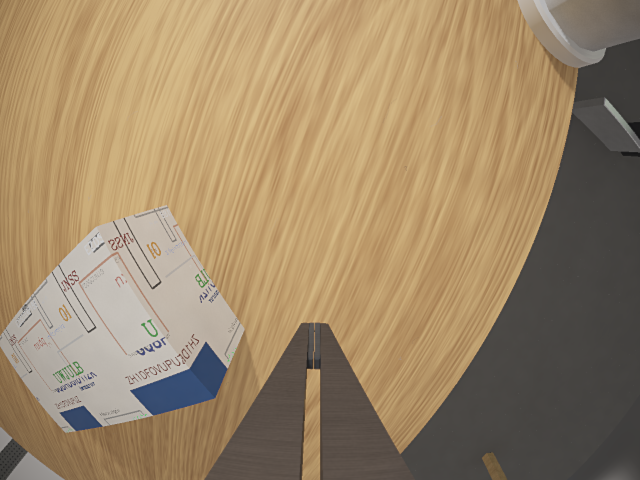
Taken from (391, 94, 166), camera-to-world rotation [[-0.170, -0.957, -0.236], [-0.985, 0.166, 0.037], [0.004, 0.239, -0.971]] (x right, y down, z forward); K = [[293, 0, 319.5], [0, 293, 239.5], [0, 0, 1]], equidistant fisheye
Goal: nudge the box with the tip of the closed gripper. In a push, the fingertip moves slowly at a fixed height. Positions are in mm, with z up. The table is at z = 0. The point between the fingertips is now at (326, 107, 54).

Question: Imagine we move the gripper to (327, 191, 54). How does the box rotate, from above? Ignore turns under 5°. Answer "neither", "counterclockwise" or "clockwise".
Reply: neither

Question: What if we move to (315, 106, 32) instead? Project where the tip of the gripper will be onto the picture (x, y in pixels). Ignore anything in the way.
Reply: (321, 323)

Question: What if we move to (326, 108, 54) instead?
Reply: (313, 327)

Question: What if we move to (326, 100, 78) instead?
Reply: (333, 358)

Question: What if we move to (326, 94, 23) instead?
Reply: (340, 294)
